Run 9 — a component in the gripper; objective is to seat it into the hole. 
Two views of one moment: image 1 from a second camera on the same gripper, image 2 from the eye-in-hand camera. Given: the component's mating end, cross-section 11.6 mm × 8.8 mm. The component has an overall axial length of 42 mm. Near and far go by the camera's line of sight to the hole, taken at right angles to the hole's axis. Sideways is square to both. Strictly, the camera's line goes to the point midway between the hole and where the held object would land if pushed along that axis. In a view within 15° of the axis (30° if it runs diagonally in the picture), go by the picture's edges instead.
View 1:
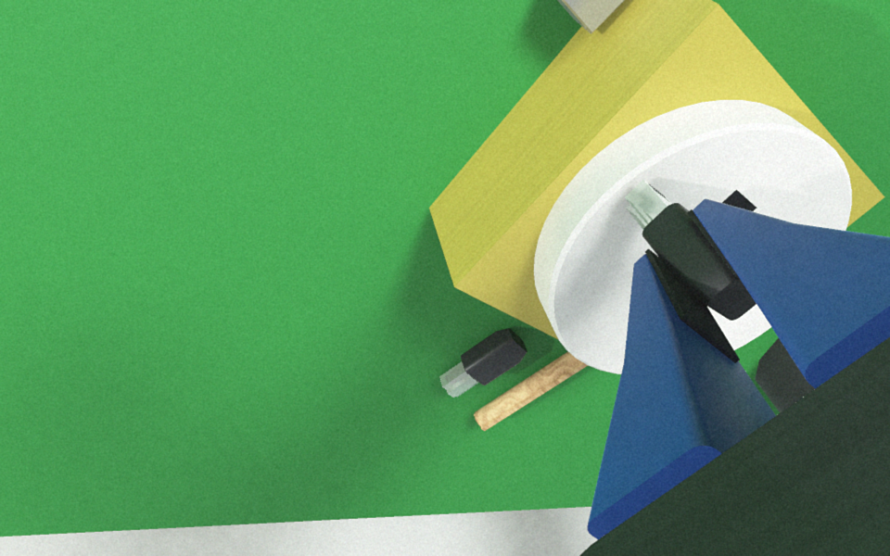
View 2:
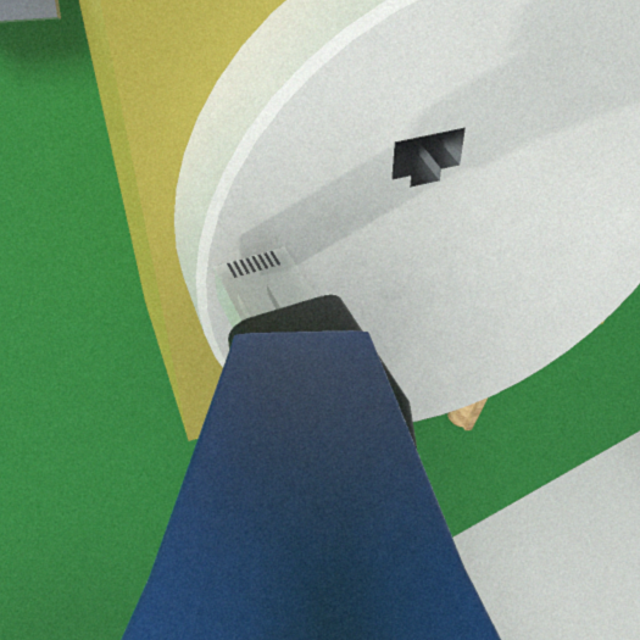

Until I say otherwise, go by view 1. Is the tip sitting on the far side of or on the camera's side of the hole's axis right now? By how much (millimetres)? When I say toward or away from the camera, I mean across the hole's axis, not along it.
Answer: 29.0 mm to the camera's side
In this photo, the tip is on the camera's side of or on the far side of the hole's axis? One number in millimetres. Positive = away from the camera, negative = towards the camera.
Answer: -29.0
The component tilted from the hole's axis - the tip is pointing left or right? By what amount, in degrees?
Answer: 1° left
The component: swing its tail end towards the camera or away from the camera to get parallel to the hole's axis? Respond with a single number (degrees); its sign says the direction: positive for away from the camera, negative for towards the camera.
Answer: -4
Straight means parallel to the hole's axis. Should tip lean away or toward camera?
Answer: away
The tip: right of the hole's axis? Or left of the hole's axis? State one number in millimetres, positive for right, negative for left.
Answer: -16.0
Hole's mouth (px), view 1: (737, 207)
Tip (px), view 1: (645, 196)
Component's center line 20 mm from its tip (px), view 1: (683, 241)
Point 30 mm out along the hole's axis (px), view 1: (801, 270)
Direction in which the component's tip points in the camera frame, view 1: [-0.24, -0.65, 0.72]
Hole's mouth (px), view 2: (428, 153)
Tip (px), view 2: (250, 271)
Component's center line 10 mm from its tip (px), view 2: (273, 312)
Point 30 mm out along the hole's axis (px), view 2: (525, 275)
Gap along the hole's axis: 2.2 mm
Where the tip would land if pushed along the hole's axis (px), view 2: (246, 262)
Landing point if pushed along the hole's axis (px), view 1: (642, 192)
